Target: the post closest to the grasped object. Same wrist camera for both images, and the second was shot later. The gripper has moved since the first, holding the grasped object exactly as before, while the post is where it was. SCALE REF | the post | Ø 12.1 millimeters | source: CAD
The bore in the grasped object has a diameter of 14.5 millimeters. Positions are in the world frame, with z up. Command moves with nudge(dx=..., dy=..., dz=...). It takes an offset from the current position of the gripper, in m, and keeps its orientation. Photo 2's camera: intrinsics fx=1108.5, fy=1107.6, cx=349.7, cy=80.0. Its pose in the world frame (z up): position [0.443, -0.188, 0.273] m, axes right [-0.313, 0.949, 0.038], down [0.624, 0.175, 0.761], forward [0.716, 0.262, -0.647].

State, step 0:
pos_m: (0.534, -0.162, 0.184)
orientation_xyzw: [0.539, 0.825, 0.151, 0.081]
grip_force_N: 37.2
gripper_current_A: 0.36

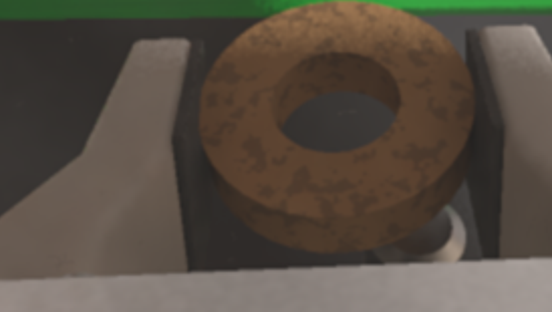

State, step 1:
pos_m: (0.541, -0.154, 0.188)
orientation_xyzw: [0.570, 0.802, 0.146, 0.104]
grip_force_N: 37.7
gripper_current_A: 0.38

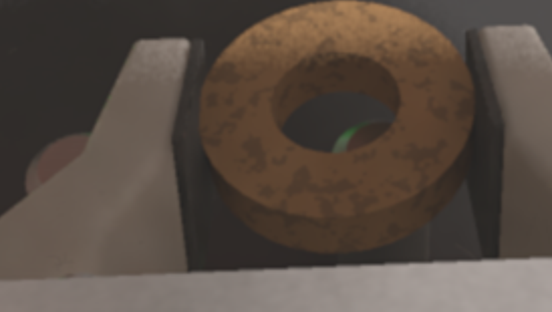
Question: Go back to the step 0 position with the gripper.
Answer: nudge(dx=-0.007, dy=-0.008, dz=-0.004)
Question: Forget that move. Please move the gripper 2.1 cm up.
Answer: nudge(dx=0.000, dy=0.000, dz=0.021)
